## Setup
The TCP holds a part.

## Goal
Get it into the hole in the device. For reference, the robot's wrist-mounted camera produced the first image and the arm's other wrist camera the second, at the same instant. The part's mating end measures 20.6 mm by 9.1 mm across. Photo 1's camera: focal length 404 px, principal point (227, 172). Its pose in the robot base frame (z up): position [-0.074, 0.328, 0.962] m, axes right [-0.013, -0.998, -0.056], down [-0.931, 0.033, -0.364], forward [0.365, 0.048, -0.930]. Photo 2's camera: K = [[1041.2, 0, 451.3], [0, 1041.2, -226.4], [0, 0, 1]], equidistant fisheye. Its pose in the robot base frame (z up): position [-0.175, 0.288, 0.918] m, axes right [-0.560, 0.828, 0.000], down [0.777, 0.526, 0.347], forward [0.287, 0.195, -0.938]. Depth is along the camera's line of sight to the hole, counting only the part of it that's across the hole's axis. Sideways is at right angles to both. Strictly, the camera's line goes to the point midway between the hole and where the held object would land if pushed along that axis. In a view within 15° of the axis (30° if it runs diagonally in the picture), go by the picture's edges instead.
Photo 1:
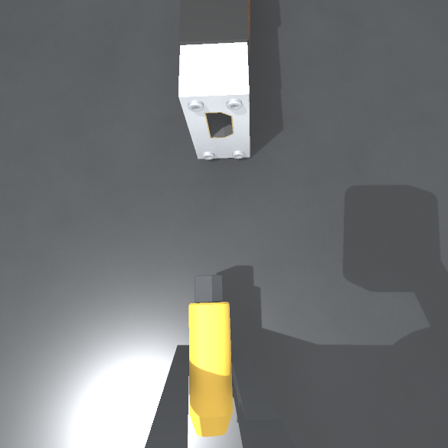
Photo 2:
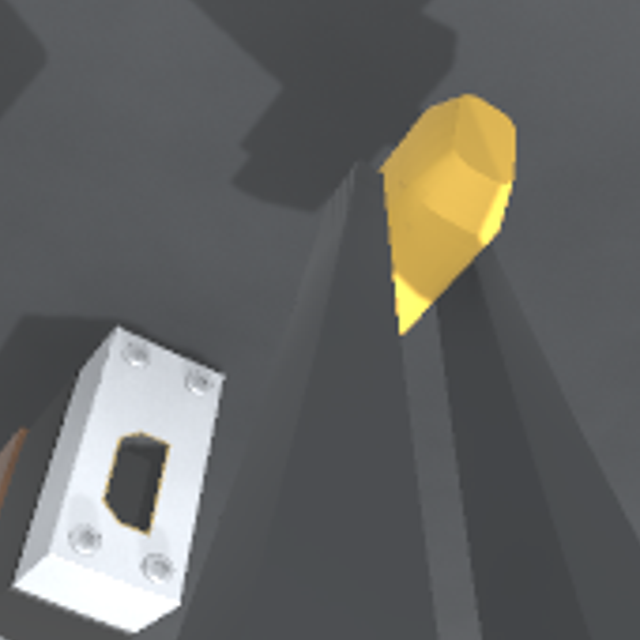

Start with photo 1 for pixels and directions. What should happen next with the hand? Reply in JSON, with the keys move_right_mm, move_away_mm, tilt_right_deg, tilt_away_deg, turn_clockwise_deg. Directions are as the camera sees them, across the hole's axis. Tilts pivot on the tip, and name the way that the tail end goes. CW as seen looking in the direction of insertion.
{"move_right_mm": 4.8, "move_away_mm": -3.0, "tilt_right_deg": -1, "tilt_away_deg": -4, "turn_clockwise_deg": -8}
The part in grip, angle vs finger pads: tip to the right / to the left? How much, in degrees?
1° left
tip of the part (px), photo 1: (207, 276)
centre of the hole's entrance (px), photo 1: (220, 125)
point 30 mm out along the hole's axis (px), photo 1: (220, 196)
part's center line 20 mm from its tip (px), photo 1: (208, 337)
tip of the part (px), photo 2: (313, 338)
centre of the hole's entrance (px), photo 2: (135, 478)
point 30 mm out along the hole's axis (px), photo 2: (202, 416)
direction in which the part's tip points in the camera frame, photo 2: [-0.54, 0.81, 0.22]
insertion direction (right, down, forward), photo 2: [-0.56, 0.78, 0.29]
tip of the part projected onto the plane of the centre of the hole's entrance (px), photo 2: (162, 478)
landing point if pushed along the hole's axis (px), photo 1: (208, 129)
